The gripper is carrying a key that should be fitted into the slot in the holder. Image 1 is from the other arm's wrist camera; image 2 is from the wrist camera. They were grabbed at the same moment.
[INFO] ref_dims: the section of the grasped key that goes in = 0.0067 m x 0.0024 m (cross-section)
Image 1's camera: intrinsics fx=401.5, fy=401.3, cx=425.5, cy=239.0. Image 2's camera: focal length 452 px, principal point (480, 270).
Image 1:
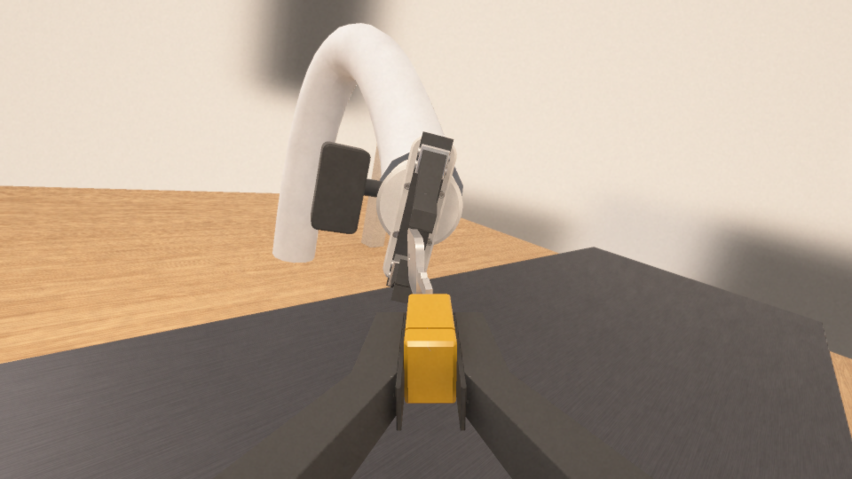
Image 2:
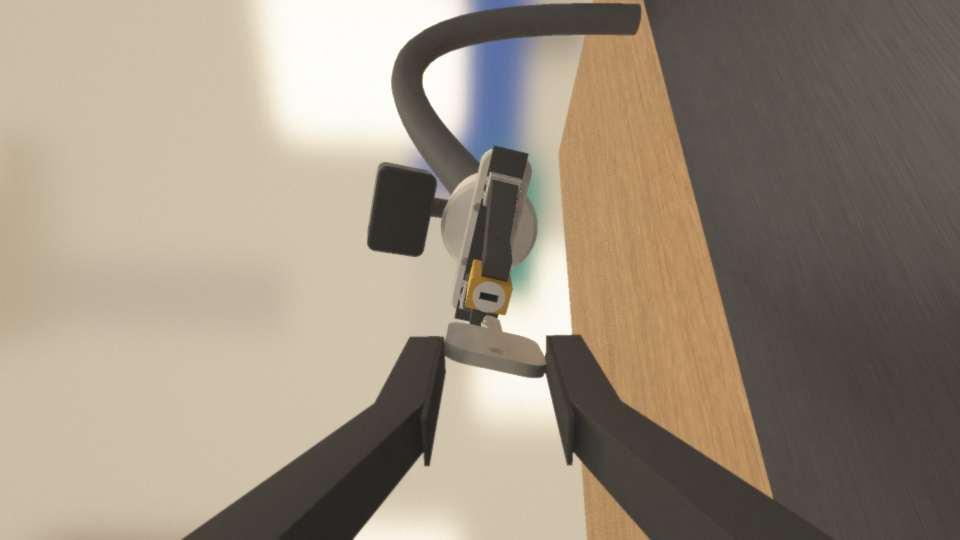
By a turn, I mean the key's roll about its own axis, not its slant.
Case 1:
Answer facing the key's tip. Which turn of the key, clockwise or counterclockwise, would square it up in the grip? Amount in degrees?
clockwise, 14.2°
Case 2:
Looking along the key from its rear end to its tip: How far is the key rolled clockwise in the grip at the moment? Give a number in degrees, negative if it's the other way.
14.2
